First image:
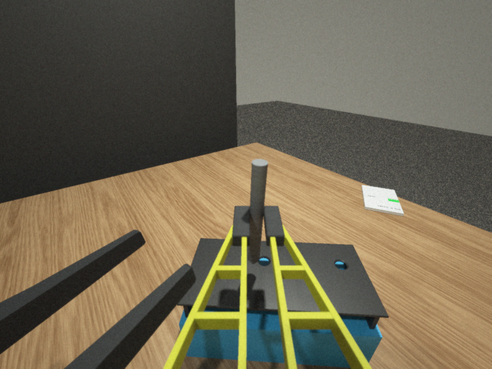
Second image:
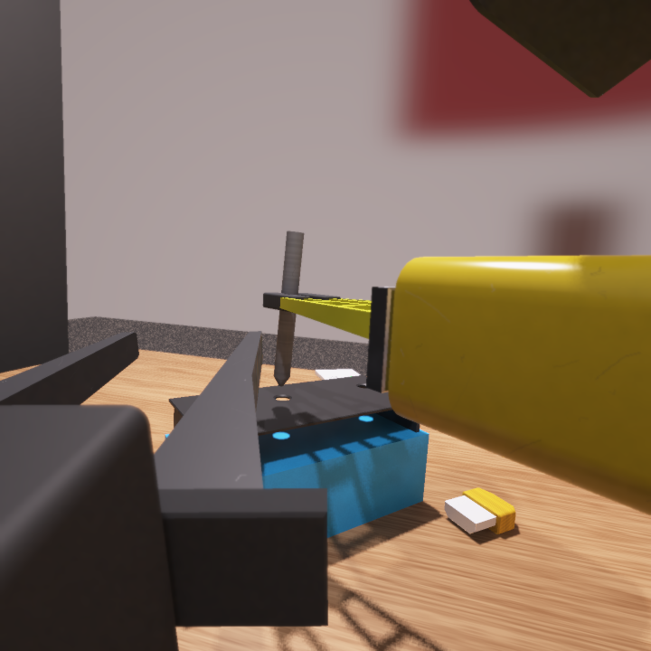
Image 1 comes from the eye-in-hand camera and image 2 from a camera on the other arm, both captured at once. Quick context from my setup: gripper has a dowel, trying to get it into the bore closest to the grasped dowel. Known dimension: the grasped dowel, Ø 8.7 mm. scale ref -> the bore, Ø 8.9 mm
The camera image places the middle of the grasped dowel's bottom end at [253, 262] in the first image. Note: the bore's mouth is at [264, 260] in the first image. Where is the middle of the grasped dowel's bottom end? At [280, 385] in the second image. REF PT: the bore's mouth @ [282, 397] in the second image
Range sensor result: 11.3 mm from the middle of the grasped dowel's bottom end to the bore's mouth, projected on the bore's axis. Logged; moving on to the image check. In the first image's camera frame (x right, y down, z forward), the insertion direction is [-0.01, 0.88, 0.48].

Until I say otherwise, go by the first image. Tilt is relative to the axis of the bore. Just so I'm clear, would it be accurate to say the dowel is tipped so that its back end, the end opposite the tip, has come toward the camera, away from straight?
Yes

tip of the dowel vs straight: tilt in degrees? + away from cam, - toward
+3°

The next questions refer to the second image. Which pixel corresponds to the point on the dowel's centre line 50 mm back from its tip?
[289, 291]

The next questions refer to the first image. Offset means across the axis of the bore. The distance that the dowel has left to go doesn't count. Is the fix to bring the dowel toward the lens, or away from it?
Away from the lens, 12.8 mm.

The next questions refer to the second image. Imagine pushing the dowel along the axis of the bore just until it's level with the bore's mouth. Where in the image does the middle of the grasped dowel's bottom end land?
[280, 406]

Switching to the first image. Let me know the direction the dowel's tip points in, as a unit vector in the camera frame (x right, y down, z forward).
[-0.03, 0.85, 0.53]

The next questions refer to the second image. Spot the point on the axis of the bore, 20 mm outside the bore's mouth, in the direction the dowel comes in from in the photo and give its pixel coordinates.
[284, 363]

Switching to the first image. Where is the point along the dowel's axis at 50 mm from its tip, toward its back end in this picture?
[256, 207]

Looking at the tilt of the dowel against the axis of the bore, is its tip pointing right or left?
Left

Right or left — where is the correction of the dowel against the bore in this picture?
Right

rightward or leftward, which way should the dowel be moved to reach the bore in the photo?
rightward

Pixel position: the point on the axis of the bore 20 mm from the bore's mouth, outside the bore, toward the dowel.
[265, 241]

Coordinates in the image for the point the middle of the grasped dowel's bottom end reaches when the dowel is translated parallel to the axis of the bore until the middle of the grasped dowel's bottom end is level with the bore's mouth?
[253, 273]

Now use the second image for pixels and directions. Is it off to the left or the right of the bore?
left
